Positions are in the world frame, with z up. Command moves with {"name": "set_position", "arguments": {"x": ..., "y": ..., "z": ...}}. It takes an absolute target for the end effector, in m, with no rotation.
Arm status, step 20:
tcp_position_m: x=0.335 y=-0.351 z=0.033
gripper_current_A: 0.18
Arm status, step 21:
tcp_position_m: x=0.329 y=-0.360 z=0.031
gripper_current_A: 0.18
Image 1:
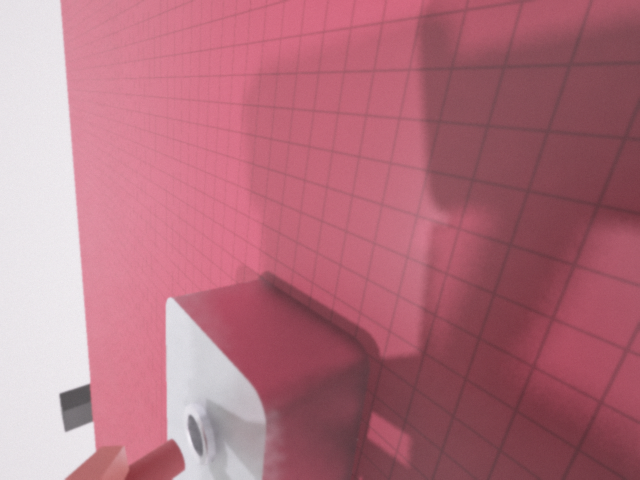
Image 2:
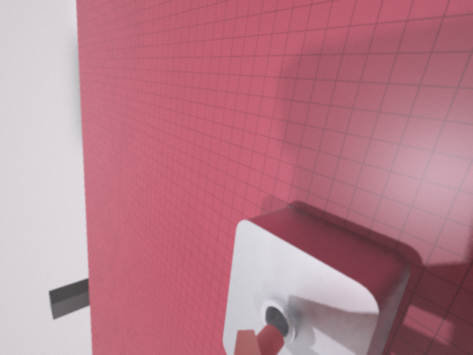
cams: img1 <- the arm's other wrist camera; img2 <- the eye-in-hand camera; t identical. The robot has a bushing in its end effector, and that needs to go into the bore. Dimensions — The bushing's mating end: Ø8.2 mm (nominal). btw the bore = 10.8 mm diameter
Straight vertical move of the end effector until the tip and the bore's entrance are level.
{"name": "set_position", "arguments": {"x": 0.329, "y": -0.360, "z": 0.025}}

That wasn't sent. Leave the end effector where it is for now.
{"name": "set_position", "arguments": {"x": 0.329, "y": -0.360, "z": 0.031}}
